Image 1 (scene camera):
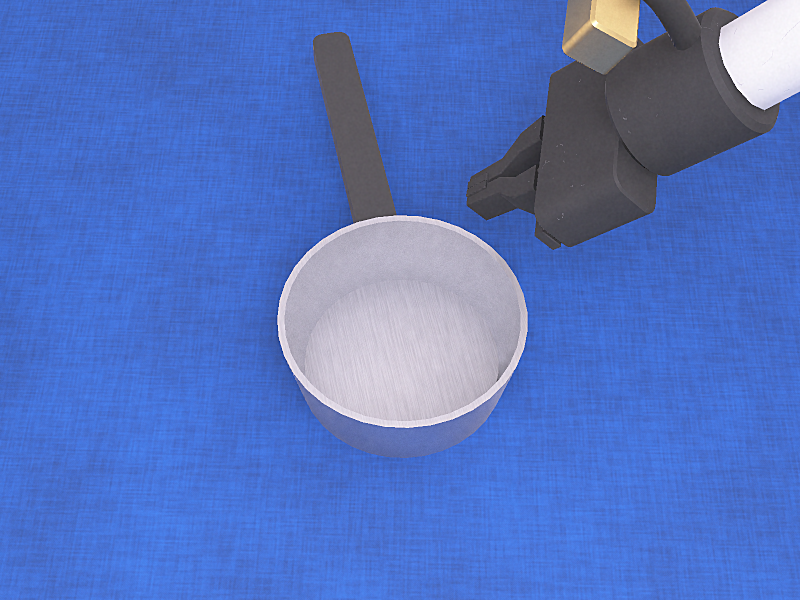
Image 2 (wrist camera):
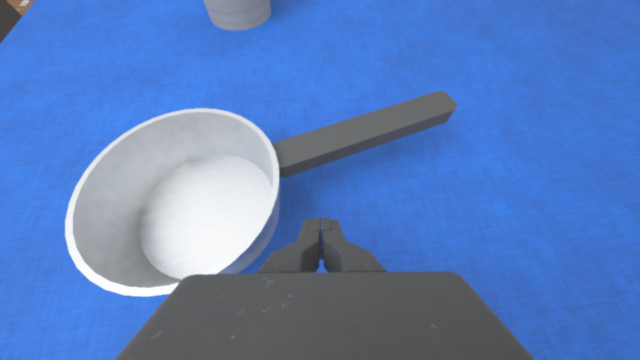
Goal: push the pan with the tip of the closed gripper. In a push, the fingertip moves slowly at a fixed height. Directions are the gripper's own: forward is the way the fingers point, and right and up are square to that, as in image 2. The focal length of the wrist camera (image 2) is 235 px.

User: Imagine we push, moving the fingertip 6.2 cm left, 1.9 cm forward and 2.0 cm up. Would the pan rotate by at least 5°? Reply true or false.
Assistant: false

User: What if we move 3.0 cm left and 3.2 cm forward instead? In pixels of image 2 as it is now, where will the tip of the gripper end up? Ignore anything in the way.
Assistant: [280, 211]

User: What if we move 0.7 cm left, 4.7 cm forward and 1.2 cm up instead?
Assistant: [311, 189]
